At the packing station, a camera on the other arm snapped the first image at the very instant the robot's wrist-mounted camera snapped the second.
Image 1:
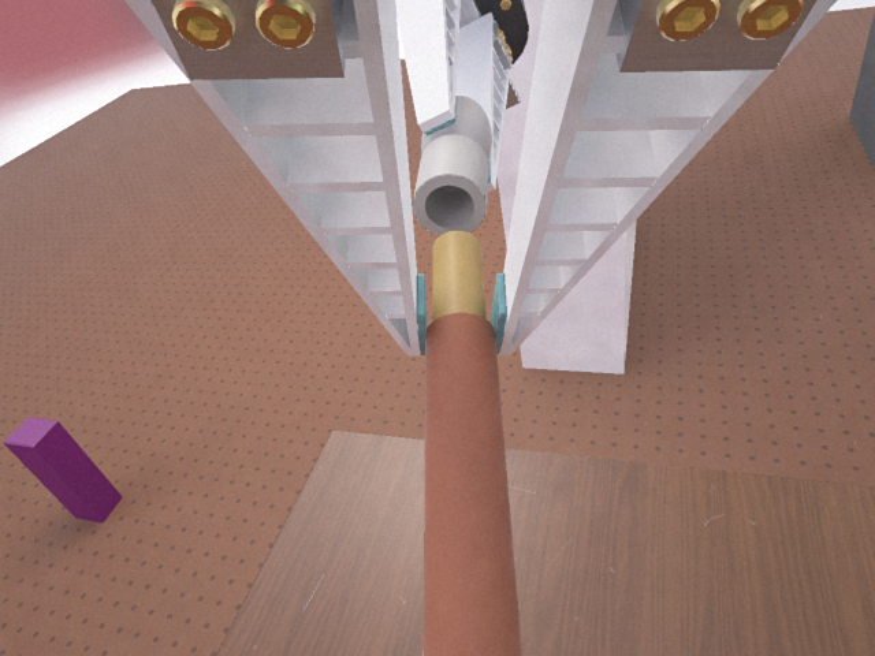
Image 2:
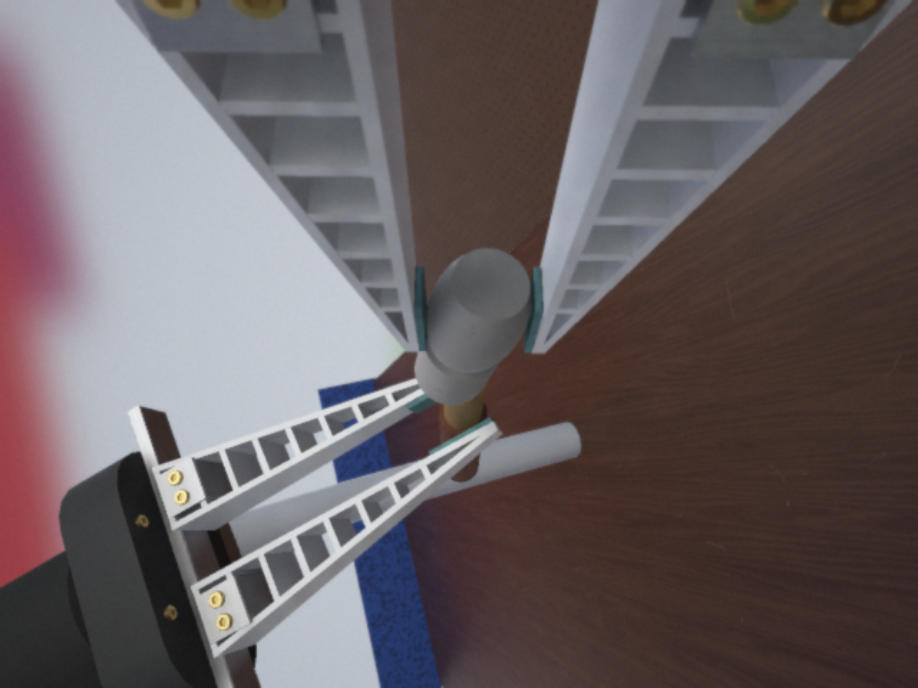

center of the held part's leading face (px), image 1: (449, 207)
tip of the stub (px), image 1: (456, 248)
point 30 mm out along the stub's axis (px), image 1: (454, 183)
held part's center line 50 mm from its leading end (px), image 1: (457, 131)
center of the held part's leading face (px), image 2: (450, 370)
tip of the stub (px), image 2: (464, 384)
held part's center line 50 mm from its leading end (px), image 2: (482, 302)
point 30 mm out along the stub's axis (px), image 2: (465, 351)
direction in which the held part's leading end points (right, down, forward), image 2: [-0.16, 0.36, 0.92]
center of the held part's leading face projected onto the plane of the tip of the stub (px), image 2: (450, 385)
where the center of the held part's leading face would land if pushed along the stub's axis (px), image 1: (450, 239)
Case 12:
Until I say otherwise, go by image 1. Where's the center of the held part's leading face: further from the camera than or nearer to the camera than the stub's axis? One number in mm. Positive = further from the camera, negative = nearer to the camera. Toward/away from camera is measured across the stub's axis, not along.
-4.0
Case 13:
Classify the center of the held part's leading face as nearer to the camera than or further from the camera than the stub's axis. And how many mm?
nearer, 4.0 mm
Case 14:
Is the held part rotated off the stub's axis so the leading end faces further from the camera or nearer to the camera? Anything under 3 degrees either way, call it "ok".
nearer
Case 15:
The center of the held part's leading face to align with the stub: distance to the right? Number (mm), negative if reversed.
1.7
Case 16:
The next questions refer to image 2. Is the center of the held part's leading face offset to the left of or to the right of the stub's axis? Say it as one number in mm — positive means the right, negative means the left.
-4.3
